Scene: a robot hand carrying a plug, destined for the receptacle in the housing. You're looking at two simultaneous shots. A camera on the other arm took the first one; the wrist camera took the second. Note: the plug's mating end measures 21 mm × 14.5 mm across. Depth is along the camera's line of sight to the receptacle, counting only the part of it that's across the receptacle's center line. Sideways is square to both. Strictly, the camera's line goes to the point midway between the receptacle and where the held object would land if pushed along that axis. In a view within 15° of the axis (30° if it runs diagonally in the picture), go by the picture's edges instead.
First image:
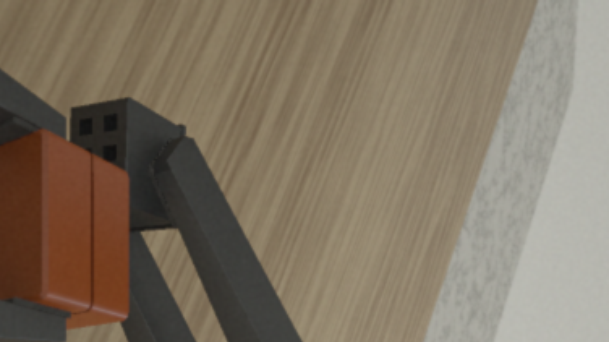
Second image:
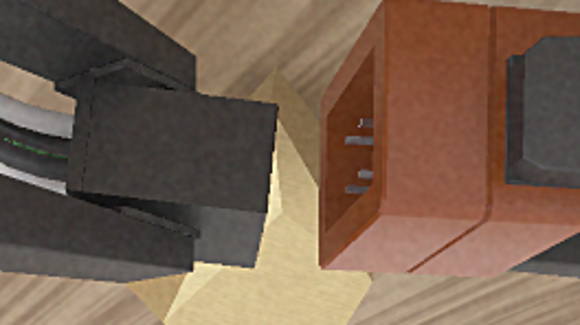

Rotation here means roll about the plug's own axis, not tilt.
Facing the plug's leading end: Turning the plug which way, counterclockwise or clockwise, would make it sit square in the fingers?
Counterclockwise
